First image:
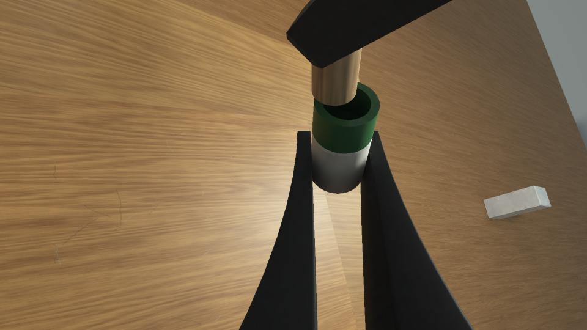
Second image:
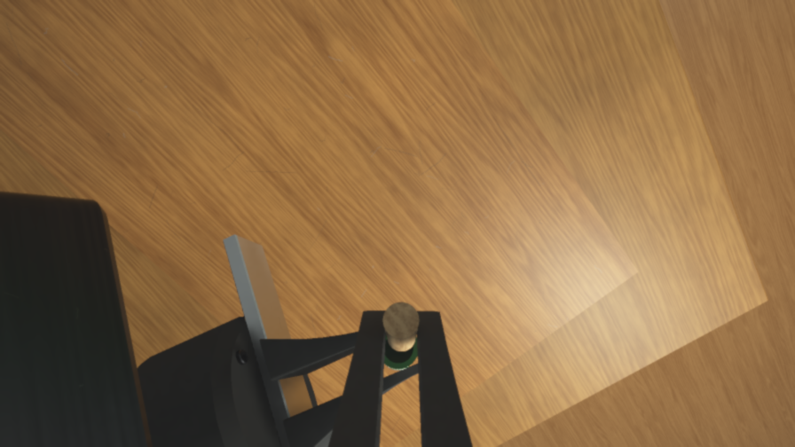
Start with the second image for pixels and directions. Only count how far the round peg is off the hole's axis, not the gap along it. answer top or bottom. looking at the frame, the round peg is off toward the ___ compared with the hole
top
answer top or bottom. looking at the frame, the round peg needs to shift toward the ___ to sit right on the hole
bottom
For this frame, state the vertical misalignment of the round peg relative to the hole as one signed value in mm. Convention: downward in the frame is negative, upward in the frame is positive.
+3 mm
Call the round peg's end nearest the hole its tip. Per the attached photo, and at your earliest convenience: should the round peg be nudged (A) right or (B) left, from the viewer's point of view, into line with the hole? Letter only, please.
B
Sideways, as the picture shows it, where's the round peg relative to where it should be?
Too far right
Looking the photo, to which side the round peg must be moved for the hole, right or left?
Left
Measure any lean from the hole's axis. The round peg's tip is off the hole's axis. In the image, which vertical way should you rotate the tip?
Up
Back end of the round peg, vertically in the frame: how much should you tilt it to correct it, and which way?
2°, down
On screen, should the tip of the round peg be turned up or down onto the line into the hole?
up
